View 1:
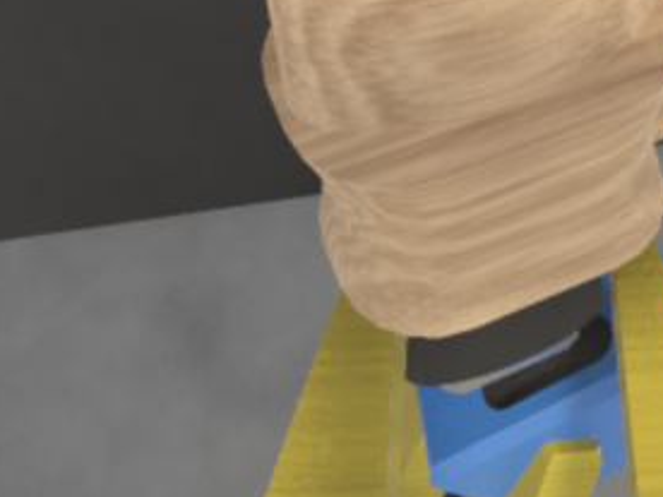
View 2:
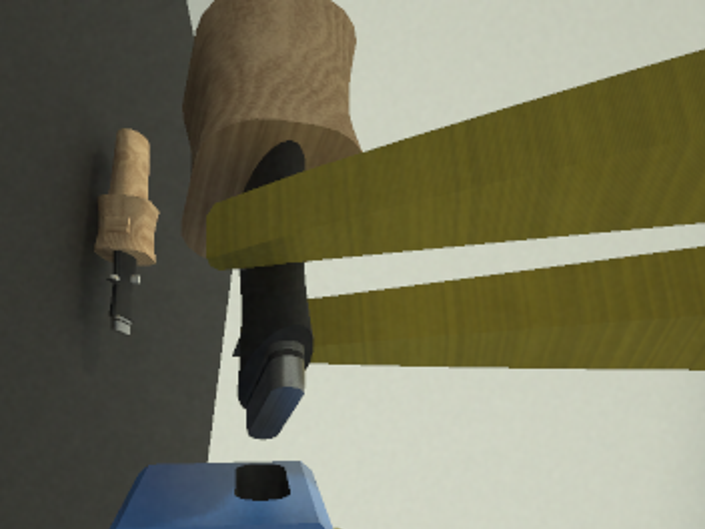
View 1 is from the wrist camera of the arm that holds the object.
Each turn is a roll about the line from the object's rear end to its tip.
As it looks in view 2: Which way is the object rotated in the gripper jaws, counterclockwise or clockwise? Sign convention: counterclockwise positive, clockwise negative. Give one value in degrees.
-23
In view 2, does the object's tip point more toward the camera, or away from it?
toward
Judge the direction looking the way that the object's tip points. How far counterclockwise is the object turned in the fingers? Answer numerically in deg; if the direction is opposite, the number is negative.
23
